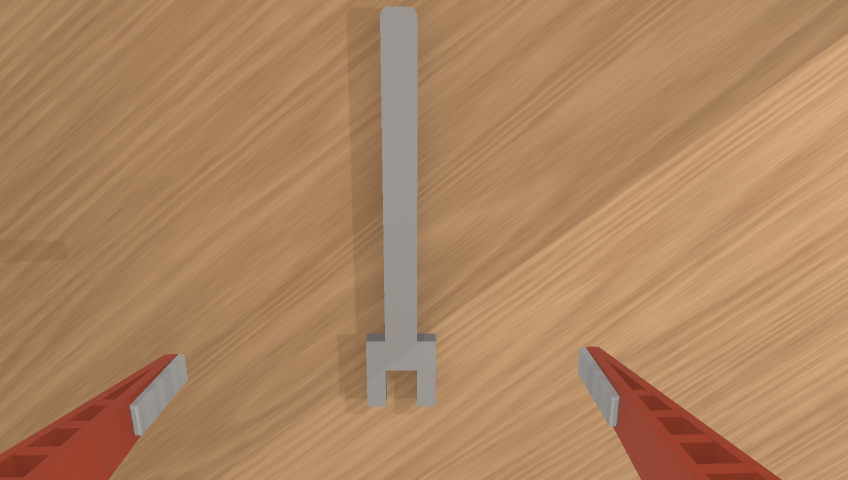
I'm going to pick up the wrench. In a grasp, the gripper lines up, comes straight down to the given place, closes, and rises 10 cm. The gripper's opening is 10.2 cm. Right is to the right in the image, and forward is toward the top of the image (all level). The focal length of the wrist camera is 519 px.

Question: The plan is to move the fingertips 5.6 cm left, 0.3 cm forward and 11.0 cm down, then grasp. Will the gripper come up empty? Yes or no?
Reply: Yes

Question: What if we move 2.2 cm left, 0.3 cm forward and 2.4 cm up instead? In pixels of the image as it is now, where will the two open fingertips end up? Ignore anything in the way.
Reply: (35, 408) and (512, 399)

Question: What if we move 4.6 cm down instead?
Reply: (244, 300) and (538, 296)

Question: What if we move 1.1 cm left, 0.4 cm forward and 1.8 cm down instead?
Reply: (172, 323) and (523, 317)

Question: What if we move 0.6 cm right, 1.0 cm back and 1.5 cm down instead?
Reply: (233, 371) and (579, 364)
